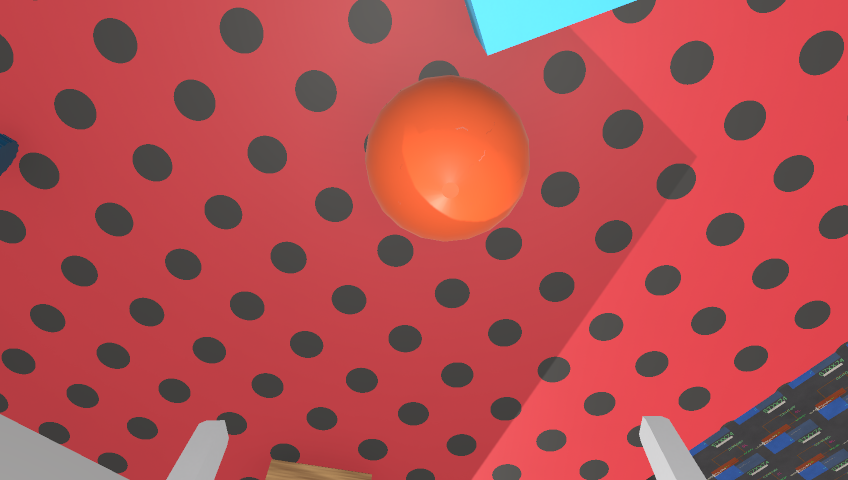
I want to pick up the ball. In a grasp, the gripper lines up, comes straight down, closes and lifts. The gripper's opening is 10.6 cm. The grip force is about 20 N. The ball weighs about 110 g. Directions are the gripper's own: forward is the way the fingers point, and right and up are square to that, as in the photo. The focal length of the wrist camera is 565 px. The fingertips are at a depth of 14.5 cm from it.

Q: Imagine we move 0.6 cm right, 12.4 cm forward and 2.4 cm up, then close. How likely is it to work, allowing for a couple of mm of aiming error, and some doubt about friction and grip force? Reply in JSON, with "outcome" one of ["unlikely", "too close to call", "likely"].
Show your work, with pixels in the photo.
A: Open fingertips: (320, 174) and (565, 170)
Their height above the table: 3.8 cm
Way in: clear.
The fingers overlap it by 3.3 cm from their tips.
Width at the pads: 6.9 cm
Once gripped, the pads press on it about 10° from head-on.
Weight: about 110 g
Center of mass: (447, 160), 0.5 cm horizontally from the middle of where it's gripped
The pads can hold that.
Answer: {"outcome": "likely"}
